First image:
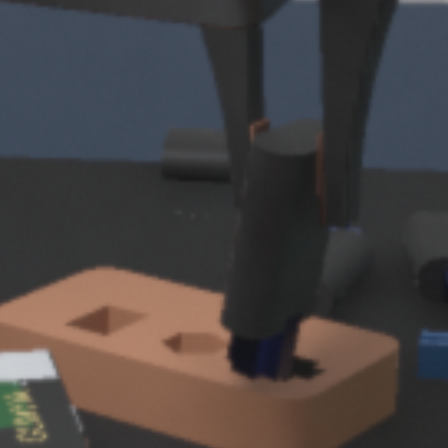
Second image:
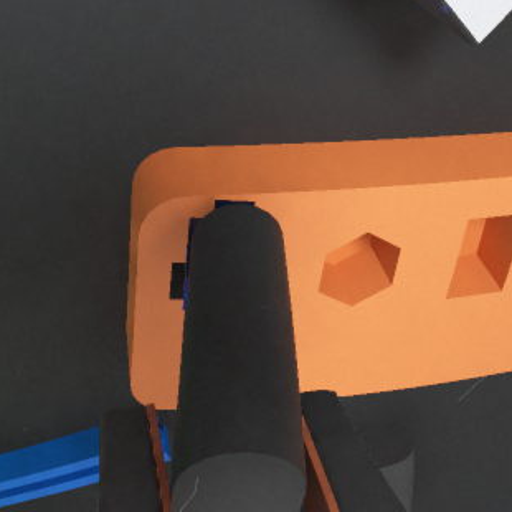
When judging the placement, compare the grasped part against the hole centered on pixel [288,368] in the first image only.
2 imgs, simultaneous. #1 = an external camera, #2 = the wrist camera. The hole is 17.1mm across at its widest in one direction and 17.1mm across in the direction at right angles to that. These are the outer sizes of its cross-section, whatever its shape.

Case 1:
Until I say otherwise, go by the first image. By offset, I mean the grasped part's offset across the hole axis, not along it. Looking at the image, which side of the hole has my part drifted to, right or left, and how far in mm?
Left, 7.7 mm
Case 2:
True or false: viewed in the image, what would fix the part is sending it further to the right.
True
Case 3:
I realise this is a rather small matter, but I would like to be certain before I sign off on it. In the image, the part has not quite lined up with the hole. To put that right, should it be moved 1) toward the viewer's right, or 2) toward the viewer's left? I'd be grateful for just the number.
1
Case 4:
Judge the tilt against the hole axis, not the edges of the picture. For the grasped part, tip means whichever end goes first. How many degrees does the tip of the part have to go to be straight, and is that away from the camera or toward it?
4°, toward the camera
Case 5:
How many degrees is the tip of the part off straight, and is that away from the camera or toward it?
4°, away from the camera
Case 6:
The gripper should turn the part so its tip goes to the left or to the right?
So the tip goes to the right.
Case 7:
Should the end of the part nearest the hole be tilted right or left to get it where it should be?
right
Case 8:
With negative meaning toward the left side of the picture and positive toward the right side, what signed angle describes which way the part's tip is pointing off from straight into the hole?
-8°
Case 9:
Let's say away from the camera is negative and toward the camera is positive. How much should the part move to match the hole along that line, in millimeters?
-10.6 mm
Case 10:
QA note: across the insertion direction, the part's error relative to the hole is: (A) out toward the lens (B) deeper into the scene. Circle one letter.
A
